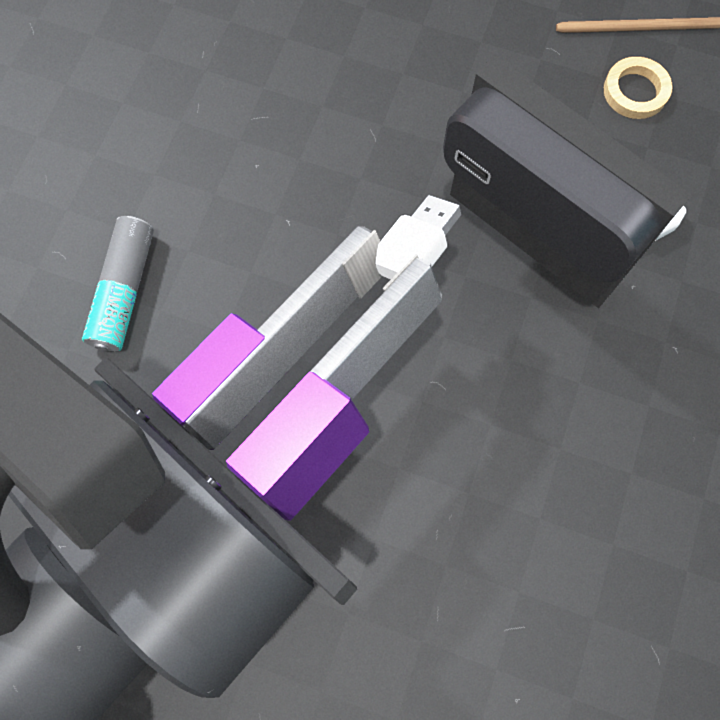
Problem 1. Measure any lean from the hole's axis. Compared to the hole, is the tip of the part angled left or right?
Left.

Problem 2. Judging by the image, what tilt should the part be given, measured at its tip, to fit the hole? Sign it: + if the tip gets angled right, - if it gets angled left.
4°

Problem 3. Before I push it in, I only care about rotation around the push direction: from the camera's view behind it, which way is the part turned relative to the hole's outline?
Counterclockwise

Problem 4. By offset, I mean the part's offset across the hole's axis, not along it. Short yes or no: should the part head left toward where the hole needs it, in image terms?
Yes

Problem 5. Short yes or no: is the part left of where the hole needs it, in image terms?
No

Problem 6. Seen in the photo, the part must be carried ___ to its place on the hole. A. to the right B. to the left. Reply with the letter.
B

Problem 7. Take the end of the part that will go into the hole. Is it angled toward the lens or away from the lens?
Away from the lens

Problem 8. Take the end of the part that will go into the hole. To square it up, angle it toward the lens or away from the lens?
Toward the lens

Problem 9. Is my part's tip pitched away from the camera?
Yes.
